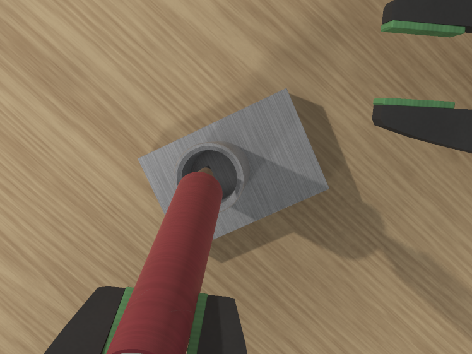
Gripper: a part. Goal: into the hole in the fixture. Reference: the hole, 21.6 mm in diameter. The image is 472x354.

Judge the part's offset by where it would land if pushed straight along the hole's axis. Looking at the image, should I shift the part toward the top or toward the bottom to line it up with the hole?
Shift it toward the bottom of the image.

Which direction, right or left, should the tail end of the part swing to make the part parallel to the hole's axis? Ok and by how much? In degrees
1° right

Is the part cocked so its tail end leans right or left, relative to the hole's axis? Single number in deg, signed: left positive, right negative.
1

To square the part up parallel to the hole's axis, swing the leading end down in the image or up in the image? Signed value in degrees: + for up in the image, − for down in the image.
-20

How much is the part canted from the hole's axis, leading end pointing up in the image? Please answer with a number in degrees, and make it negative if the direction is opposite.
20

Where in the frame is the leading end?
[208, 167]

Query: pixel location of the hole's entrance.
[208, 178]

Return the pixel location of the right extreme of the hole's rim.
[236, 178]

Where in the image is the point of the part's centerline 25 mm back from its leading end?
[198, 197]

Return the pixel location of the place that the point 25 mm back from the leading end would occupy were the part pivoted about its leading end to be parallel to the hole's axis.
[198, 172]

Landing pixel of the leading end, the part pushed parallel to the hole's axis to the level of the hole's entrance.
[209, 166]
